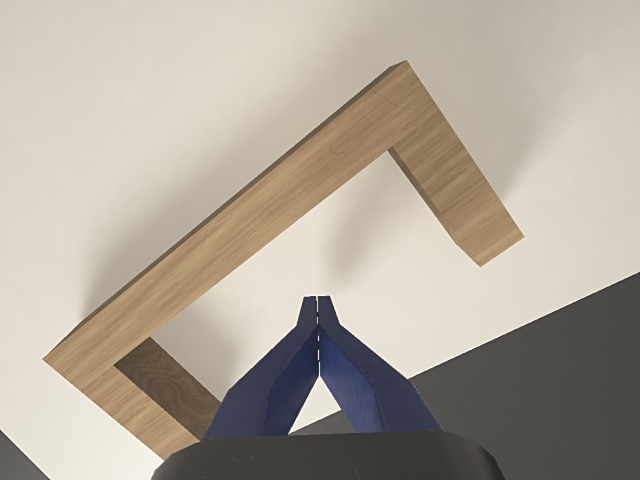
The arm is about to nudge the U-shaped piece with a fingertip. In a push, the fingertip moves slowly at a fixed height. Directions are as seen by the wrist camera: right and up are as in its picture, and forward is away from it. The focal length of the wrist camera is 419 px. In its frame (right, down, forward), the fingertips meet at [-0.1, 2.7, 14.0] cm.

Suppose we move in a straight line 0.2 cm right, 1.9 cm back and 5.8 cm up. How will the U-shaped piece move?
It slides, and turns counterclockwise by about 15° (seen from above).

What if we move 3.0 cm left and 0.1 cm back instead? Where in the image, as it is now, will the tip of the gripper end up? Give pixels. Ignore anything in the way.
[226, 321]

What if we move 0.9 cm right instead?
[345, 320]
